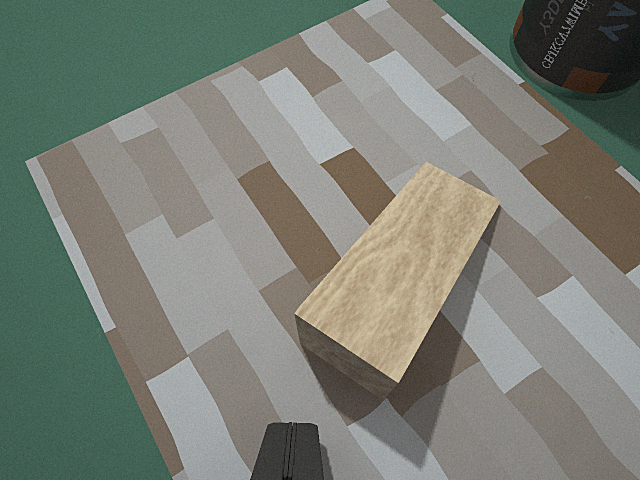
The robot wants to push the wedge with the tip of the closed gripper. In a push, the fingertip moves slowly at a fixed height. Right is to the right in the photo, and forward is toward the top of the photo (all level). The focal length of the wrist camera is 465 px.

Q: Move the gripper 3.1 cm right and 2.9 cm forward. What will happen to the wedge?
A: It slides, and turns counterclockwise by about 15° (seen from above).

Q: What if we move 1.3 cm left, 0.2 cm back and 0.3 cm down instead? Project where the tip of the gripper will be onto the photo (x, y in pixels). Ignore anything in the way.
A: [254, 434]
